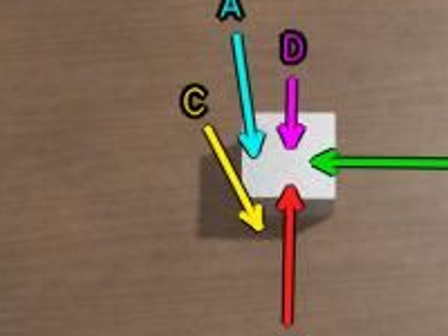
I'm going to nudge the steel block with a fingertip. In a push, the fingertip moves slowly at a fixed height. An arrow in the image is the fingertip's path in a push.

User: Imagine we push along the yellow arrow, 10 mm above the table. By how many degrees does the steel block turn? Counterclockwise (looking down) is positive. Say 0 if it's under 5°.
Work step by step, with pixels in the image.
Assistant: The push goes from (207, 128) to (258, 226).
In the image, it goes mostly down.
The center of mass is at (289, 166). Projected to the push's height, it's at (290, 170).
The push's line passes left of the center of mass.
Pushing down, left of the center of mass, turns it counterclockwise.
Answer: 24
